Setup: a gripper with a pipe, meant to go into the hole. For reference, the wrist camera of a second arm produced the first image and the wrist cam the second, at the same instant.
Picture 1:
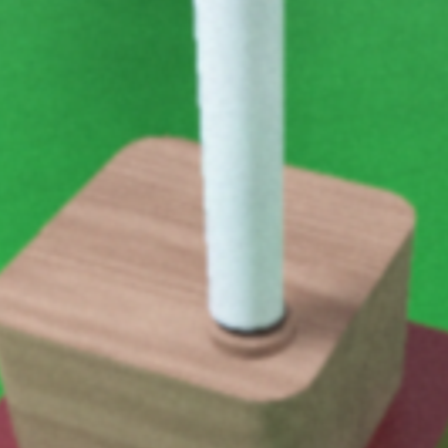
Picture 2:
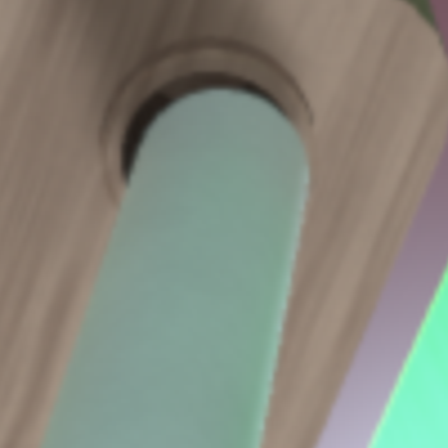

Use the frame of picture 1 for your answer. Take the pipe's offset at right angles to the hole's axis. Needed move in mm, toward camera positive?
-0.7 mm

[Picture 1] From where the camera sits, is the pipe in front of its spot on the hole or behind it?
in front

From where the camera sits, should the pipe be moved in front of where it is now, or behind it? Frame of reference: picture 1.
behind

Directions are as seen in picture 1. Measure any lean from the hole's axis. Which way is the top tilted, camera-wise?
Away from the camera.

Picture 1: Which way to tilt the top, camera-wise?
Toward the camera.
